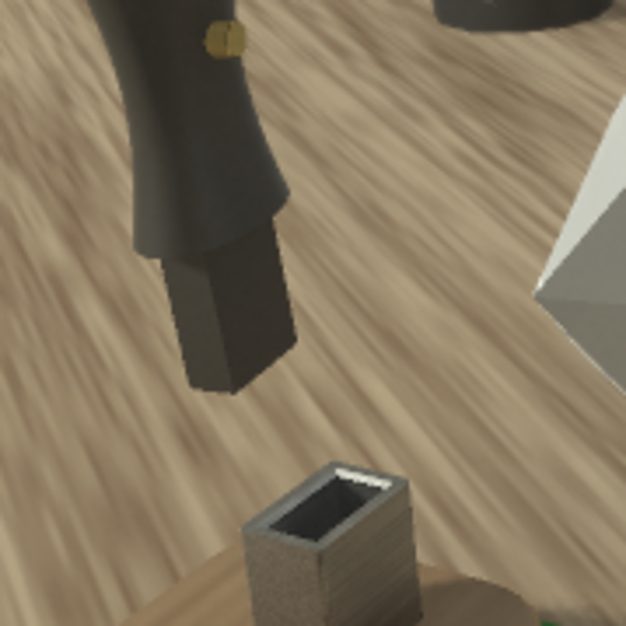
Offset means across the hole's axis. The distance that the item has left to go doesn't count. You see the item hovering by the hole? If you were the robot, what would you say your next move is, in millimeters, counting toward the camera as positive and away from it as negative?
-2.2 mm
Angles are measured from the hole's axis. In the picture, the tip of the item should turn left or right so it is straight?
left
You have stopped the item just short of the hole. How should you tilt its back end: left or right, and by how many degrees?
Right, 4.0°
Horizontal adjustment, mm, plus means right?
6.1 mm
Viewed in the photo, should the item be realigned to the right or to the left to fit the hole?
Right
